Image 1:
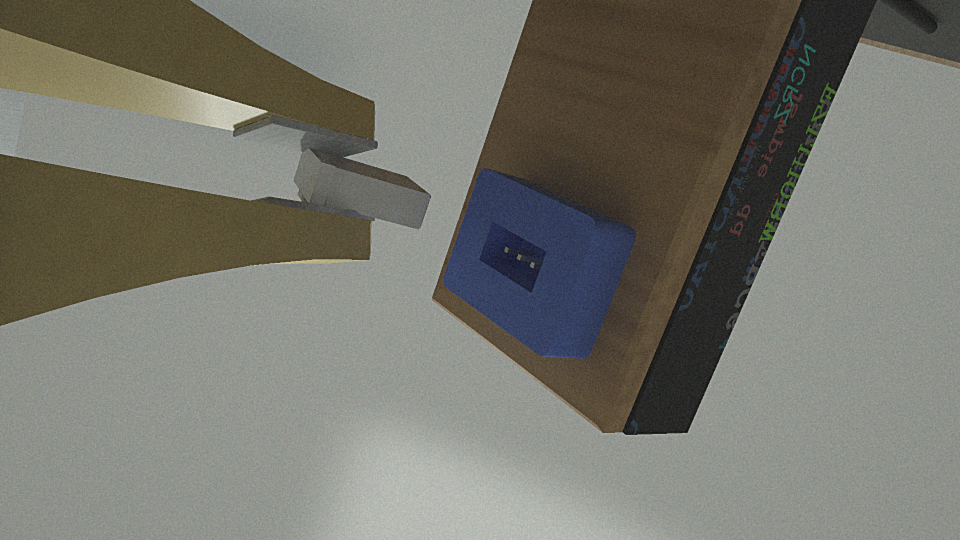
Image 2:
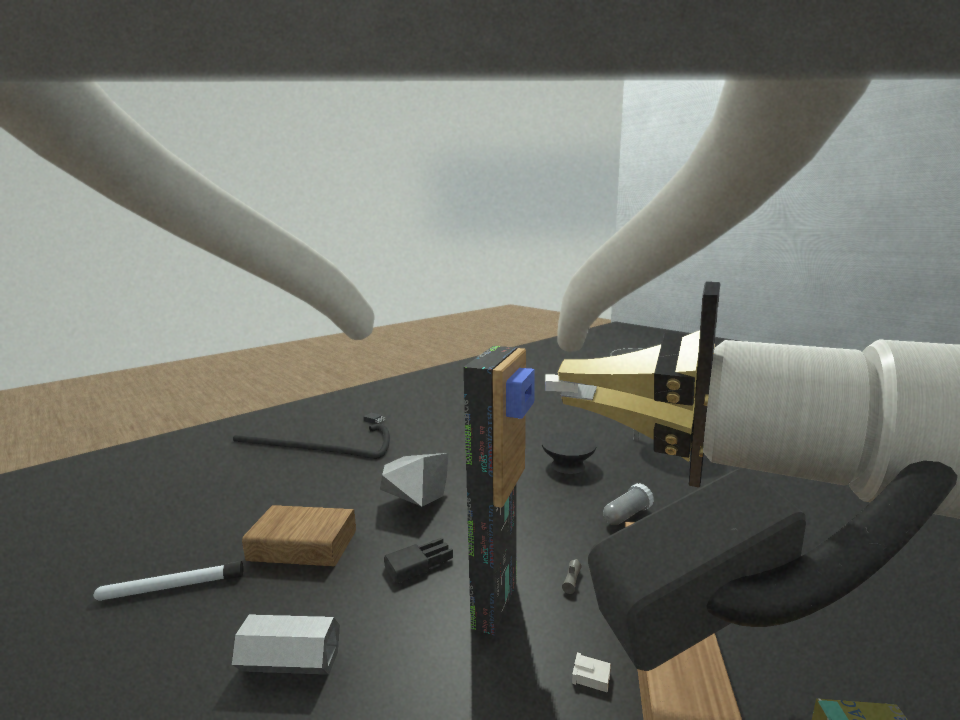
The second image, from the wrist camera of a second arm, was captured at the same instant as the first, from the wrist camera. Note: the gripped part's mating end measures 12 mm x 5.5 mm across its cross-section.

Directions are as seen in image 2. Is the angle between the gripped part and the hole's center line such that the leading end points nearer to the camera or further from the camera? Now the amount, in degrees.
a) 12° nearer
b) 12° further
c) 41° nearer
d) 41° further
a

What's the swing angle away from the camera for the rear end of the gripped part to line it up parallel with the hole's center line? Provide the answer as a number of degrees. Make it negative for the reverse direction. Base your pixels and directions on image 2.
-12

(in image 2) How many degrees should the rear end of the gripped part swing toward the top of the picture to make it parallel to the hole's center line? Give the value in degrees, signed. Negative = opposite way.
-3

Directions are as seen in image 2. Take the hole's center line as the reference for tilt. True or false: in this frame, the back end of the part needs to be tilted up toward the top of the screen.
False

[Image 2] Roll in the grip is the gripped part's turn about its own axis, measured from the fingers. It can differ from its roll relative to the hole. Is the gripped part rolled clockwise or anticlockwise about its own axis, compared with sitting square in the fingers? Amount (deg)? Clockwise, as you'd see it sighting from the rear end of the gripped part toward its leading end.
Clockwise, 24°

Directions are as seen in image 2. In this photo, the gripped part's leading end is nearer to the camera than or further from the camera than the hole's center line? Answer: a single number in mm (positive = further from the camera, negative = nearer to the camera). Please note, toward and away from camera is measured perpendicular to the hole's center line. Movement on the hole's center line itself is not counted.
19.7

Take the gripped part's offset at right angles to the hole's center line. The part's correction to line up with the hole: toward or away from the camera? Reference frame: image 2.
Toward

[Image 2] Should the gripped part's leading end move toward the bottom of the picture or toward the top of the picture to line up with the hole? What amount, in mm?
Down, 6.4 mm

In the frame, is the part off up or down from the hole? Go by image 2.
up

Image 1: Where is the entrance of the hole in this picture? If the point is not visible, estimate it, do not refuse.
(511, 255)

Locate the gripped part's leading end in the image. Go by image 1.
(414, 202)

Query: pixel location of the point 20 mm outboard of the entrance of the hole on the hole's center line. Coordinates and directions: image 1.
(388, 233)

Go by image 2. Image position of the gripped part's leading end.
(545, 382)

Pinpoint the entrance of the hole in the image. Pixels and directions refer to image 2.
(528, 393)

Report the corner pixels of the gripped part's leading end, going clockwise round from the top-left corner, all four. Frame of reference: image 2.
(545, 374), (545, 380), (544, 390), (545, 383)

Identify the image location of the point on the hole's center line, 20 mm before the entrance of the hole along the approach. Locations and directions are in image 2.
(567, 397)

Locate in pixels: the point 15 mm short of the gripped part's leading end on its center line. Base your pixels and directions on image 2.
(573, 383)

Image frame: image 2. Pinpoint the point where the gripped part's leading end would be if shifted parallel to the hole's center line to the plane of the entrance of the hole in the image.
(538, 381)

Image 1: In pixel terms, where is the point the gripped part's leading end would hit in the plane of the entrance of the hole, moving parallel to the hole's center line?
(434, 206)

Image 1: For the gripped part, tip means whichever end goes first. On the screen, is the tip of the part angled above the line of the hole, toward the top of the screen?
No

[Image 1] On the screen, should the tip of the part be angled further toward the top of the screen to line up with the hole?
Yes
